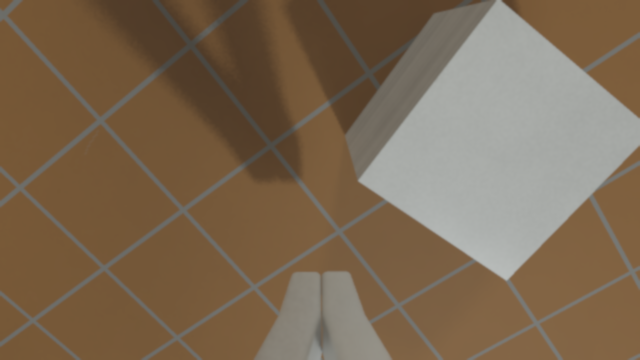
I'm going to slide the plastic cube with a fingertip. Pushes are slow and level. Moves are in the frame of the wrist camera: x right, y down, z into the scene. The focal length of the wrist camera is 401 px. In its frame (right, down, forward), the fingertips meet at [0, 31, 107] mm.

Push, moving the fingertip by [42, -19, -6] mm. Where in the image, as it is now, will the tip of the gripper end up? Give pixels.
[487, 226]

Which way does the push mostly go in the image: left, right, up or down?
right

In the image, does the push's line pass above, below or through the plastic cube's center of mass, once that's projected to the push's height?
Below it

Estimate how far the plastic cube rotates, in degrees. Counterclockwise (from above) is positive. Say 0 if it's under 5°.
29

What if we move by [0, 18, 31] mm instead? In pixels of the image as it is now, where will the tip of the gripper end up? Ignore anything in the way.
[321, 320]

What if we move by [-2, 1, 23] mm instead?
[314, 278]
